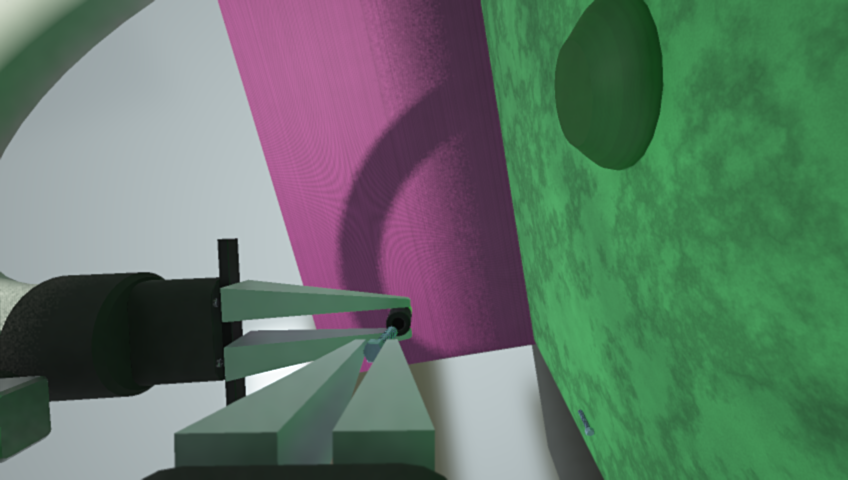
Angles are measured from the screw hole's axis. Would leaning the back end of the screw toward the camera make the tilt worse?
No
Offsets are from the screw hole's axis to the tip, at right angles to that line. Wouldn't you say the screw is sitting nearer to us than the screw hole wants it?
No
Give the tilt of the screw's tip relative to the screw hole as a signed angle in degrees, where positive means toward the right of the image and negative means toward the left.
+10°
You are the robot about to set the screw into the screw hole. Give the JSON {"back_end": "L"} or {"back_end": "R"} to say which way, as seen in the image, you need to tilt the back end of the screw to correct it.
{"back_end": "R"}
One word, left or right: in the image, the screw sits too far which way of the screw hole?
left
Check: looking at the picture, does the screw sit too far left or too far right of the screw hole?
Too far left
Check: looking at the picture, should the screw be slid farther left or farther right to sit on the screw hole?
Farther right
